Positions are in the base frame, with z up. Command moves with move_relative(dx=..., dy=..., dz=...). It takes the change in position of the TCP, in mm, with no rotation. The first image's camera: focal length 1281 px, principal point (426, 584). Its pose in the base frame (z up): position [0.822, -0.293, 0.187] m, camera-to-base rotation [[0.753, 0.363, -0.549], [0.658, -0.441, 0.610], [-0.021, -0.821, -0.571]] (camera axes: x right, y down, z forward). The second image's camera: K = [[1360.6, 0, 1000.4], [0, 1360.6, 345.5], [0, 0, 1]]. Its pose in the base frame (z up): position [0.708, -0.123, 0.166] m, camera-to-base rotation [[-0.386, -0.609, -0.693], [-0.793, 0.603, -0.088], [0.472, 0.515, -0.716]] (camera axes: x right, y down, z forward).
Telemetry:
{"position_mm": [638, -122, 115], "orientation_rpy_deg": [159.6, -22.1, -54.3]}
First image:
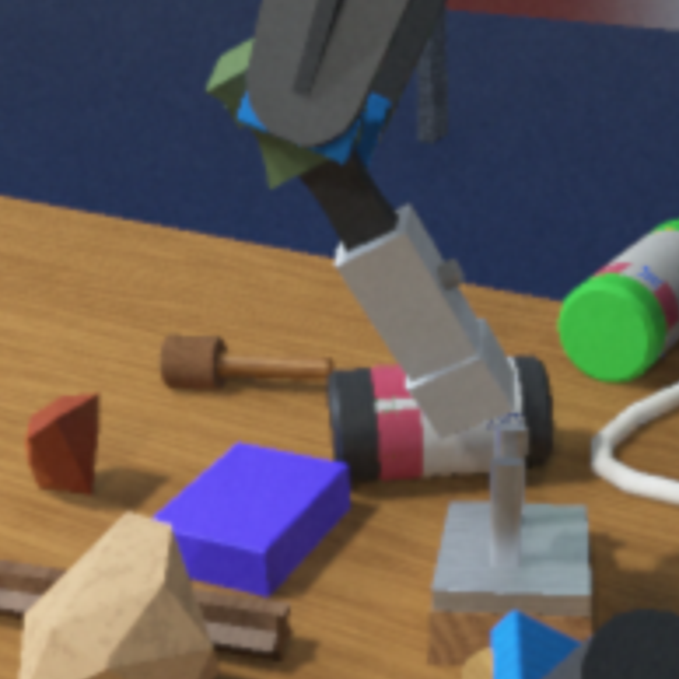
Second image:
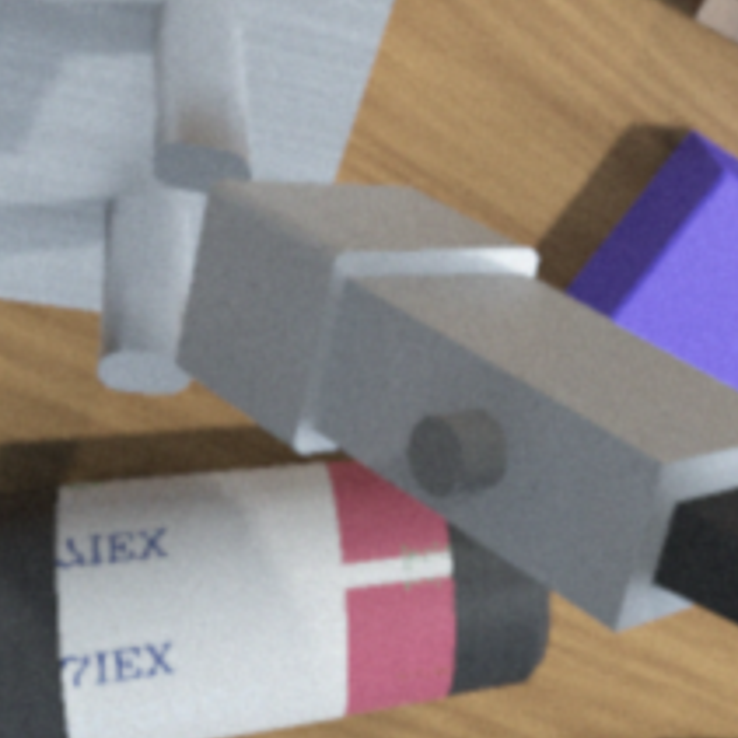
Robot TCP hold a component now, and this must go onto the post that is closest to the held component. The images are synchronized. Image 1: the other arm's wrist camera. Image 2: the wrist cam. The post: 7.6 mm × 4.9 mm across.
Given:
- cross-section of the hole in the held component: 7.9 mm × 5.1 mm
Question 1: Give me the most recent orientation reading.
[159.6, -22.1, -54.3]

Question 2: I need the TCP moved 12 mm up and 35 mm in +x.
move_relative(dx=35, dy=0, dz=12)

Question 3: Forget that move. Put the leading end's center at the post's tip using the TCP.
move_relative(dx=7, dy=3, dz=-13)
